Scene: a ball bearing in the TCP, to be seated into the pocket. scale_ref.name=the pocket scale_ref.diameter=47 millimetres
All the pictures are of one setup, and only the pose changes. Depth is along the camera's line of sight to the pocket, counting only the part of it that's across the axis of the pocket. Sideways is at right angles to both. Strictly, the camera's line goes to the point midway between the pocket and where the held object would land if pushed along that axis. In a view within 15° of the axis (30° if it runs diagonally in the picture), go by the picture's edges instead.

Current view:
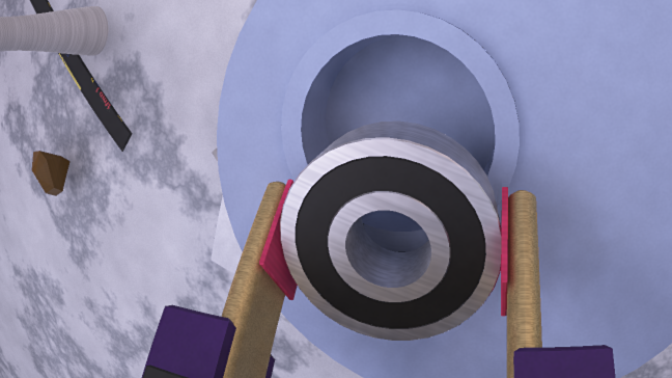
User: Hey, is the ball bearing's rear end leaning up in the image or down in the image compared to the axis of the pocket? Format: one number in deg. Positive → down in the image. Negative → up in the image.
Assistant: 1
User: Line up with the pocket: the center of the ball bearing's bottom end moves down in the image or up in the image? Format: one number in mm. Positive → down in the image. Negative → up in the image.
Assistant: -18.5
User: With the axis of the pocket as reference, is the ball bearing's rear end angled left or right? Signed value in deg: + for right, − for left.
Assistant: 5
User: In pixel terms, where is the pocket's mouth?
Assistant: (393, 137)
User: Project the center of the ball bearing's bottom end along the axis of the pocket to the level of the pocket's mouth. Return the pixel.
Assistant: (401, 212)

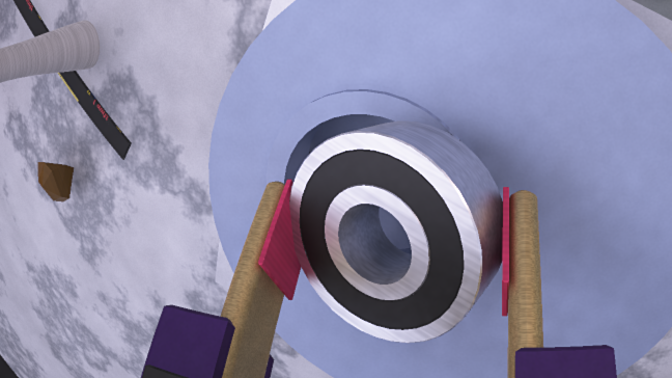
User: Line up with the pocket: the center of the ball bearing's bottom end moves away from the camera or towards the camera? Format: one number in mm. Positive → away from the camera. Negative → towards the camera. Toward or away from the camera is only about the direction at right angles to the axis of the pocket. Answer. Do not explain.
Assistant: 6.6
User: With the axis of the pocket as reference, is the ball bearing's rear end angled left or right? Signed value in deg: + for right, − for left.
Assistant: -19
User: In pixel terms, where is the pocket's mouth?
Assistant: (368, 204)
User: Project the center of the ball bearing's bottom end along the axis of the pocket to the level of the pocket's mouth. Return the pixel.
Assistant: (417, 204)

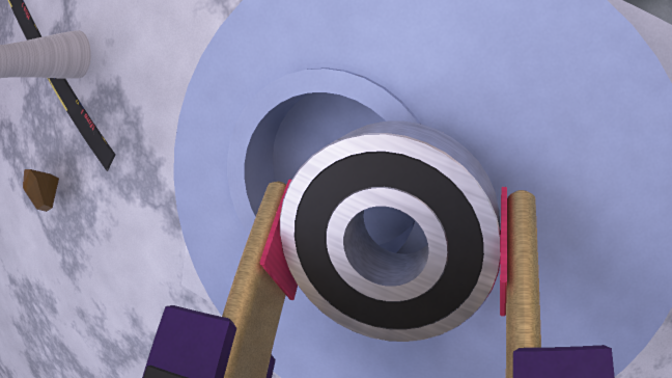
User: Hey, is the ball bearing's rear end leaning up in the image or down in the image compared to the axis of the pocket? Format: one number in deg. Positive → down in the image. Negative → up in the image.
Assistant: -2
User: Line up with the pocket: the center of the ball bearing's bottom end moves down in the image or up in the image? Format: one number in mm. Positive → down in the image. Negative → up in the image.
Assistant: -5.7
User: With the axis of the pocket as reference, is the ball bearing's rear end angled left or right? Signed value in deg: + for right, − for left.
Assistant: 2
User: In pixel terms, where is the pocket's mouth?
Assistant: (325, 188)
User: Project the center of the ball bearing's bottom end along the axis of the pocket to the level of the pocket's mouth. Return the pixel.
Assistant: (403, 214)

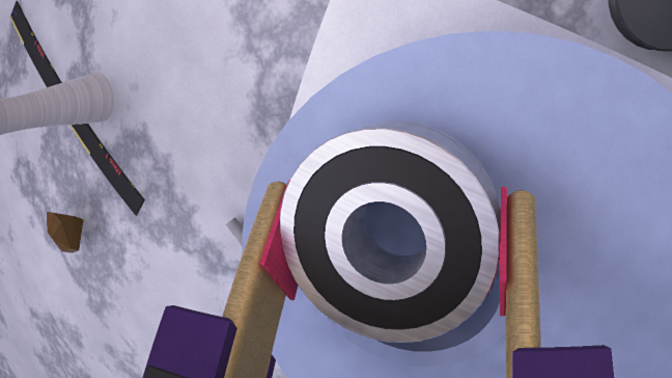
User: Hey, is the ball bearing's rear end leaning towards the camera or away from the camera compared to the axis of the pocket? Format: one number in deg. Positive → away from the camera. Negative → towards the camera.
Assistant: -5
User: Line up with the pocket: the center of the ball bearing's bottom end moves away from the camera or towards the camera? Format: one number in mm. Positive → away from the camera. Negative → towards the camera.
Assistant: 16.4
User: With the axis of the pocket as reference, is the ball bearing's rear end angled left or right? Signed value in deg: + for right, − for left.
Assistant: -2
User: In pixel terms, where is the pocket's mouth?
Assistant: (410, 279)
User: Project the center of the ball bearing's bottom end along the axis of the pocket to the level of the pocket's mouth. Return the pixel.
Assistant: (405, 213)

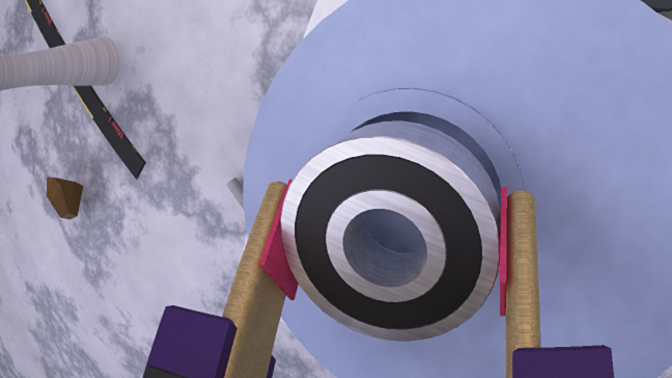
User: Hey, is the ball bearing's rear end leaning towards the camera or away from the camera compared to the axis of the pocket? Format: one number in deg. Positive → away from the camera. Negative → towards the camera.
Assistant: 0
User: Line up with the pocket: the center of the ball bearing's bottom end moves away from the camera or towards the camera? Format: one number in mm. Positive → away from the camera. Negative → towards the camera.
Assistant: 0.0
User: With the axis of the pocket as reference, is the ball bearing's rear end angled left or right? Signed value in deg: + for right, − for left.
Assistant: 0
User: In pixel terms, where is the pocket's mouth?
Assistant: (410, 203)
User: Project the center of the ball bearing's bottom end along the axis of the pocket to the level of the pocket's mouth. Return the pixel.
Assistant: (410, 203)
